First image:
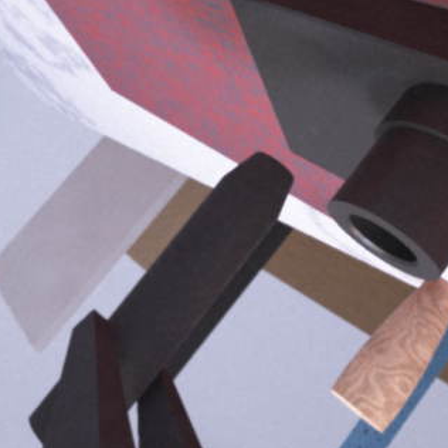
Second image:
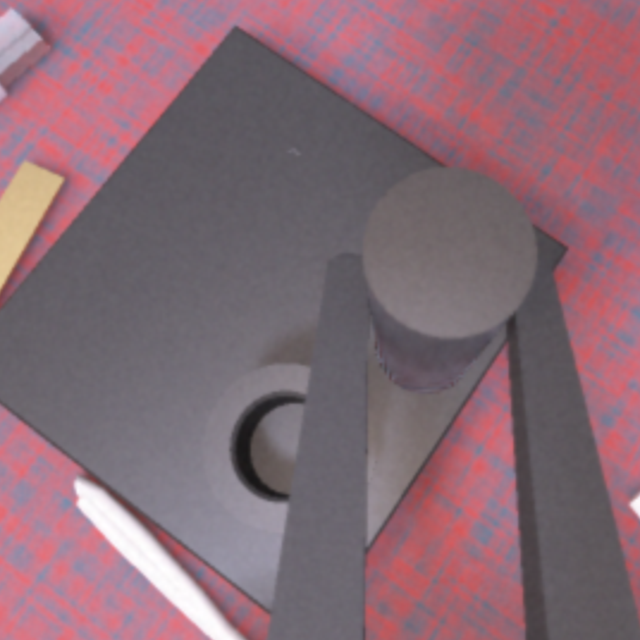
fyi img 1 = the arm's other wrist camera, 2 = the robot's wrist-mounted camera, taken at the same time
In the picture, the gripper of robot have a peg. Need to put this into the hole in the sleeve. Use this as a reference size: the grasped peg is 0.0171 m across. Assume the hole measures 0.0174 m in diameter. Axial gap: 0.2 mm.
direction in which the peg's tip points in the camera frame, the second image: [-0.01, 0.30, 0.95]
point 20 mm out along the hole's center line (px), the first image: (329, 306)
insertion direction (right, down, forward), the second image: [-0.02, 0.30, 0.95]
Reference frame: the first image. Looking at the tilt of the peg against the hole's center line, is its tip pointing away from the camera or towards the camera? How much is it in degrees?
0°
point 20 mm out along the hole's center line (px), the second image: (272, 442)
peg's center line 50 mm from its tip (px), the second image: (434, 306)
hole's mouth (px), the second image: (284, 445)
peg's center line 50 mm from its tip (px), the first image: (151, 322)
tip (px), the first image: (274, 166)
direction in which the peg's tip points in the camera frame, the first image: [0.65, -0.75, 0.15]
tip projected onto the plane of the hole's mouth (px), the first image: (275, 165)
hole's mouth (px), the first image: (380, 240)
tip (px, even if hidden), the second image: (423, 349)
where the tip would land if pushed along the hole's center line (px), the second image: (423, 350)
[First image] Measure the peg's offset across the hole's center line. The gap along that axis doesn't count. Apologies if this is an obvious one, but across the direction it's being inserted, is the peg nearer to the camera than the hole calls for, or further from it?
further
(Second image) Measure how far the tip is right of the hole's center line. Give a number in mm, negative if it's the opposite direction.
24.7
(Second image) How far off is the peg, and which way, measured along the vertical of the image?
16.7 mm toward the top
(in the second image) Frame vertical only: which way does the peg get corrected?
Toward the bottom
